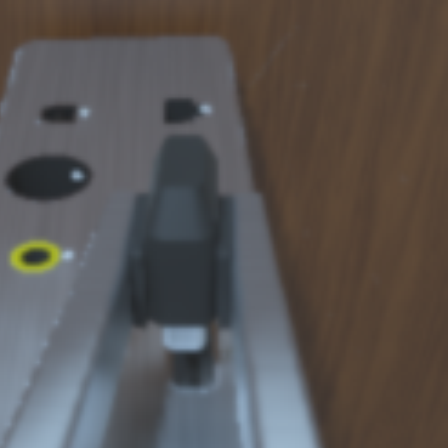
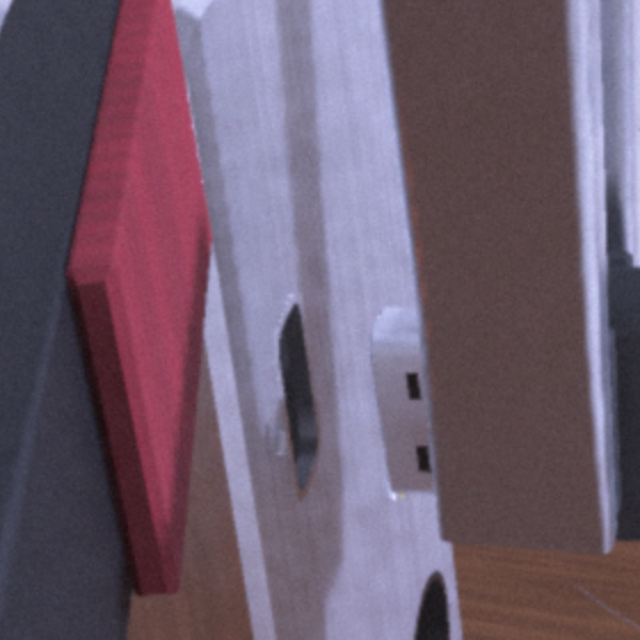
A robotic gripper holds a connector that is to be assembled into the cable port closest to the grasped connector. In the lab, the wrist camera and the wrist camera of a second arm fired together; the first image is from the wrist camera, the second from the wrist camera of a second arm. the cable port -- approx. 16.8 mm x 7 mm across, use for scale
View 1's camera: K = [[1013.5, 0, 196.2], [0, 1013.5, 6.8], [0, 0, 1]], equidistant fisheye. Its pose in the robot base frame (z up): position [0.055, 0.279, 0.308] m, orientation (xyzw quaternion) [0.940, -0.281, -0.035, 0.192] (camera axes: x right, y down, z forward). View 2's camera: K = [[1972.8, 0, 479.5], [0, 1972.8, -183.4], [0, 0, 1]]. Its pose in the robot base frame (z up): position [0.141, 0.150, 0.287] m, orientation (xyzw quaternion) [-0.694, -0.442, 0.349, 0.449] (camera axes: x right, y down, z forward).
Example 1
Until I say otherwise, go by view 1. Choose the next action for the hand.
Tilt the connector's back end 2° further from the camera, pivoting on its leading end. Roll it 5° anticlockwise, as seen from its back end. Shift the connector 1 mm to the right and 1 mm nearer to the camera. Then push it straight in.
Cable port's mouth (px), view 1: [193, 354]
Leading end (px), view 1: [186, 316]
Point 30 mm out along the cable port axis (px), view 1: [190, 208]
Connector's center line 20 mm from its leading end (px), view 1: [184, 220]
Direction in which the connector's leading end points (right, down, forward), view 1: [0.01, 0.91, 0.42]
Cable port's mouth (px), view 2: [298, 395]
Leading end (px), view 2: [387, 400]
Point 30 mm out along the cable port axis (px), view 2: [636, 411]
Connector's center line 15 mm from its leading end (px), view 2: [555, 402]
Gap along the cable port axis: 8 mm
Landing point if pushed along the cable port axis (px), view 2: [302, 396]
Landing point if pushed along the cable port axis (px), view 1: [187, 351]
